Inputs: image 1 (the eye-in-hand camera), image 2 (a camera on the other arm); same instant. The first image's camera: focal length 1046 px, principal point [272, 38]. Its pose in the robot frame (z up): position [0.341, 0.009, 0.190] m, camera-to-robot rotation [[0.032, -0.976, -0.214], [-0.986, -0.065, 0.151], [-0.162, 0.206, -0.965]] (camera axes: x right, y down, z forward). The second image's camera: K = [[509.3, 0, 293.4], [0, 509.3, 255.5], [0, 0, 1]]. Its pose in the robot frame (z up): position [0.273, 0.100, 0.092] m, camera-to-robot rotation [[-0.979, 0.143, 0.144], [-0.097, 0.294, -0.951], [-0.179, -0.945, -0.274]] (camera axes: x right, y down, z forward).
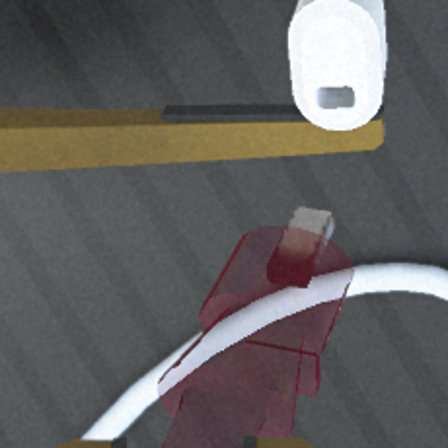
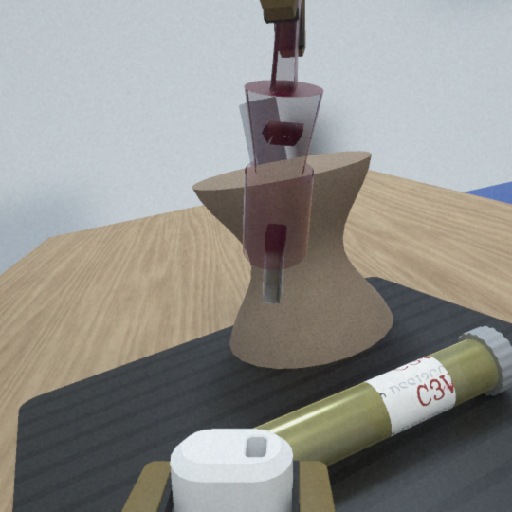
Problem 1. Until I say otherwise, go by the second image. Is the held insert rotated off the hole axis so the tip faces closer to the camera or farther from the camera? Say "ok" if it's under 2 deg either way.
farther
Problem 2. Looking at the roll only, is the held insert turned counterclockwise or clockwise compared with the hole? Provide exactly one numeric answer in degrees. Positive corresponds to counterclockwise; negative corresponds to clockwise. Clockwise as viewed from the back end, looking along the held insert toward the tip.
-4
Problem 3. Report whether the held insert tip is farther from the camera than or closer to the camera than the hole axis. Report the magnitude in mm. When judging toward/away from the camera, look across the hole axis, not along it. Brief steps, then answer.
The second image: tip at [272, 295], hole at [256, 445]
The first image: tip at [314, 218], hole at [335, 98]
Let g be the gap along the axis, d the offset away from the second image's camera, and s the offset to the right in the second image
s ≈ 3.3 mm
In the second image it looks 23.2 mm out along the axis: 0.8 g + 0.59 d - 0.01 s = 23.2
In the first image it looks 0.6 mm across the axis (right is positive): 0.95 d + 0.32 s = 0.6
Solving: g = 29.4 mm, d = -0.5 mm
=> closer, 0.5 mm
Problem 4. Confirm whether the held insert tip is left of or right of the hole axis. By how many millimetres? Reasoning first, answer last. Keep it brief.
Tip at [272, 295], hole at [256, 445]
Gap along the axis ≈ 29.2 mm
Pushed straight in, it lands at [274, 446]
Its miss has a component of 18.2 px right
Scale that way ≈ 5.51 px/mm
Offset = 18.2 / 5.51 = 3.3 mm
=> right, 3.3 mm
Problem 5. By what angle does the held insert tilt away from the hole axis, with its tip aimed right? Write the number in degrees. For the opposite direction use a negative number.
-3
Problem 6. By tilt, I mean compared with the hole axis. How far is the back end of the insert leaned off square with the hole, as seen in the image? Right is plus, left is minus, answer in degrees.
3°
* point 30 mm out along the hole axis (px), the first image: [314, 199]
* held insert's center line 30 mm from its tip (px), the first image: [234, 384]
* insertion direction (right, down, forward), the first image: [0.15, -0.38, 0.91]
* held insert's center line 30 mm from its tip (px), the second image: [282, 111]
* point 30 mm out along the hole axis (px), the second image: [252, 290]
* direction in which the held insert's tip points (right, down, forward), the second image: [-0.07, 0.89, 0.45]
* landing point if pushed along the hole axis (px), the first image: [335, 117]
